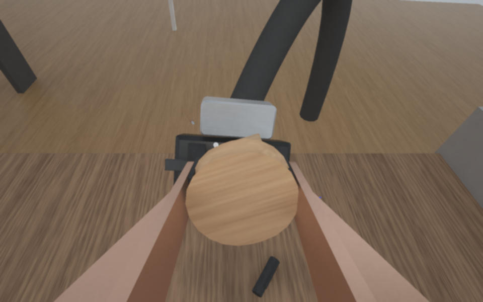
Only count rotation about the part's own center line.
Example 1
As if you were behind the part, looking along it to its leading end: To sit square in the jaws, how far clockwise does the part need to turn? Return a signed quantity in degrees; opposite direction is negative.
18
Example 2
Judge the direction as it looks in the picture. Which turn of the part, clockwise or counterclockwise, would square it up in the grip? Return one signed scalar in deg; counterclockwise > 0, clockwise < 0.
-18
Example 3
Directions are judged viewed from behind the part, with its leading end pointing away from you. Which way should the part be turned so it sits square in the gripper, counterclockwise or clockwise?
clockwise
